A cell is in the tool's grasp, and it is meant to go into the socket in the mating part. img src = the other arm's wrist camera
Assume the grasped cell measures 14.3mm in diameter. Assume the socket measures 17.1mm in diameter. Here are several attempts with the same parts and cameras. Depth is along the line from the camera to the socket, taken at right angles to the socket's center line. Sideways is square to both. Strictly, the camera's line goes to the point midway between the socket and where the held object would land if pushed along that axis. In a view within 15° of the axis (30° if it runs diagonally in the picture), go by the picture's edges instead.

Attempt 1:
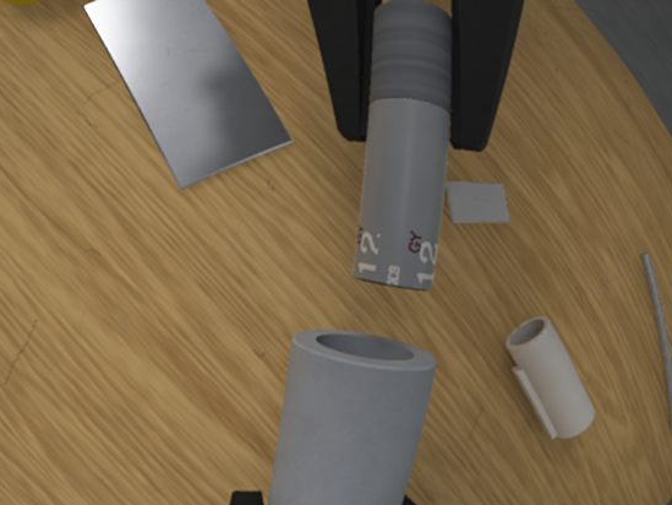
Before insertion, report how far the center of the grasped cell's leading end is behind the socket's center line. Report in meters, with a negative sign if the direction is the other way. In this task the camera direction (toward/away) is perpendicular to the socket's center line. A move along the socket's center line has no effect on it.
0.0048
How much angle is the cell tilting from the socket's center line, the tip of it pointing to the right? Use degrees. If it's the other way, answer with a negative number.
-0.3
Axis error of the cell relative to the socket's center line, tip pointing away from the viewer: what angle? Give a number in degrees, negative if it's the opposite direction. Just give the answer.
0.2
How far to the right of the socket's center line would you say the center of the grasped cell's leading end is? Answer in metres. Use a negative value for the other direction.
0.0029
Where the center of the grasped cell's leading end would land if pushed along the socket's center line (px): [382, 343]

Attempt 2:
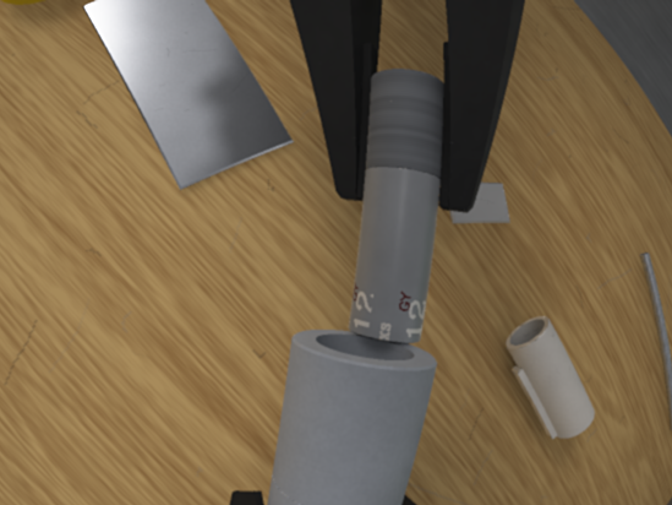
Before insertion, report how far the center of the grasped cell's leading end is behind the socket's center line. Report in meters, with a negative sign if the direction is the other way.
0.0124
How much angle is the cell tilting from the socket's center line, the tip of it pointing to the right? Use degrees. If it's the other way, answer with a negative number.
0.5
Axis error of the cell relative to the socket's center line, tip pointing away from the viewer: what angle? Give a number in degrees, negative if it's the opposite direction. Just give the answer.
-0.4
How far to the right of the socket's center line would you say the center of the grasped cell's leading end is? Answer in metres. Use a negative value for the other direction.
0.0031
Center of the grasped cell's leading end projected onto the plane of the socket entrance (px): [383, 336]

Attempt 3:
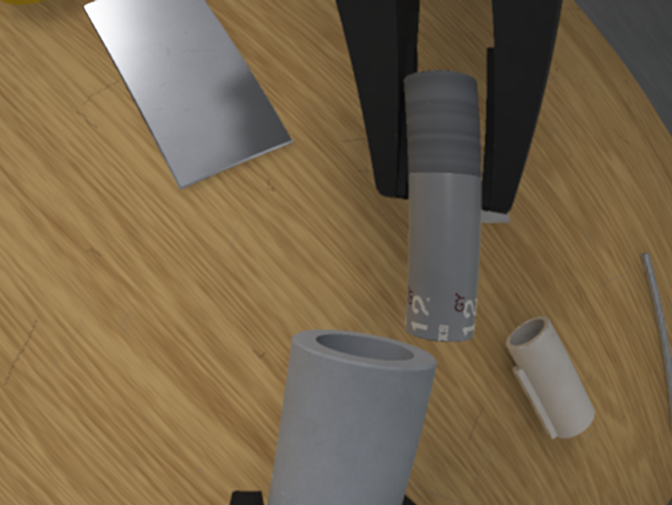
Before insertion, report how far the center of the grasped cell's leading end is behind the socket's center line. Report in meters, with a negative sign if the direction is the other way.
0.0176
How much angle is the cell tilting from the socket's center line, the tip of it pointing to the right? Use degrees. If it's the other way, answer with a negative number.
5.8
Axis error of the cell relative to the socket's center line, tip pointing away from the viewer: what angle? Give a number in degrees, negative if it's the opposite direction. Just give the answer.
5.2
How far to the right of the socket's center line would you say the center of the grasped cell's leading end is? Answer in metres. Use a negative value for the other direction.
0.0132
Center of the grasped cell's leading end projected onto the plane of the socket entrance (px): [437, 342]
